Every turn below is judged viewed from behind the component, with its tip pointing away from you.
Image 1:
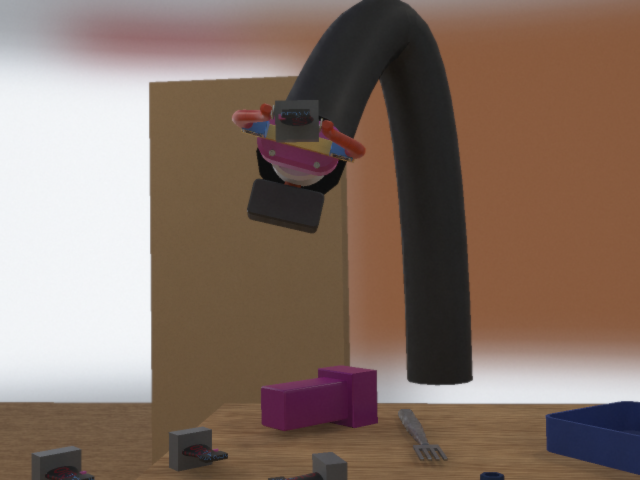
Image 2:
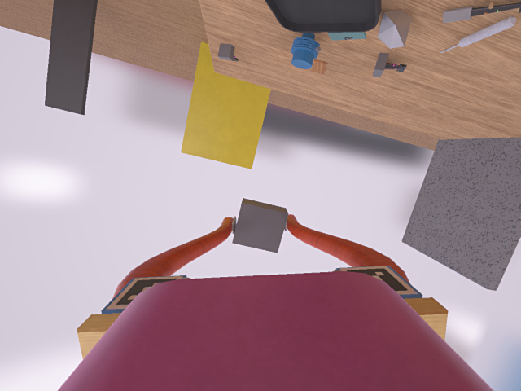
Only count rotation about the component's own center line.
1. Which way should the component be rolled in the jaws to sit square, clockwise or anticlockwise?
anticlockwise
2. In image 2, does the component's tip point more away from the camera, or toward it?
away
